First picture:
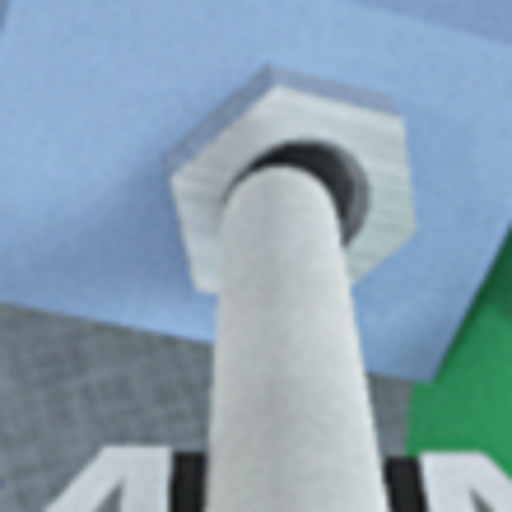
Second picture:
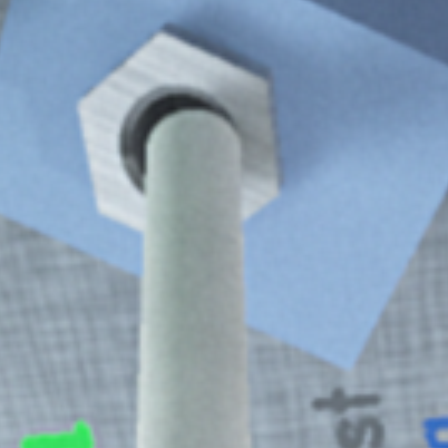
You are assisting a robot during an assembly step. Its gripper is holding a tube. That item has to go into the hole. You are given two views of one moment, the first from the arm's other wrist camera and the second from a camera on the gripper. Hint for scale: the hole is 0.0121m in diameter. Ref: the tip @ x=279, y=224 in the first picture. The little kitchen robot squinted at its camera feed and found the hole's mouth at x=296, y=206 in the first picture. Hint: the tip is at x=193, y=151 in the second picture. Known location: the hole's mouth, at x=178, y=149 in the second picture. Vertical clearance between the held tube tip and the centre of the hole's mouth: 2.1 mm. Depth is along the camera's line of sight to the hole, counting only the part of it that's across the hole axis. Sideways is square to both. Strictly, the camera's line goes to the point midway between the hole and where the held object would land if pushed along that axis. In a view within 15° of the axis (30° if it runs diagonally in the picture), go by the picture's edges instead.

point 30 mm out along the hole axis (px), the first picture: x=374, y=389
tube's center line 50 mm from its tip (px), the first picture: x=289, y=403
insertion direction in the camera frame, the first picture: [-0.19, -0.66, 0.73]
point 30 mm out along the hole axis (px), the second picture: x=118, y=245
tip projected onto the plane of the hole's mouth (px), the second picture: x=197, y=146
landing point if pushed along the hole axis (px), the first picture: x=274, y=213
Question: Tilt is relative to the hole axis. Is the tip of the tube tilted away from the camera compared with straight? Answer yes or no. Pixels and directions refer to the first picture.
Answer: yes
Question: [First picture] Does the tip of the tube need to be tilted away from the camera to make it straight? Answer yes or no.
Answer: no
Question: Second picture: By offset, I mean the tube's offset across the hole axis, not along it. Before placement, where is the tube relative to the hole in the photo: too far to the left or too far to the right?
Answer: It's too far to the right.
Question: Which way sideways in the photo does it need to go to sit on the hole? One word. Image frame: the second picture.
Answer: left
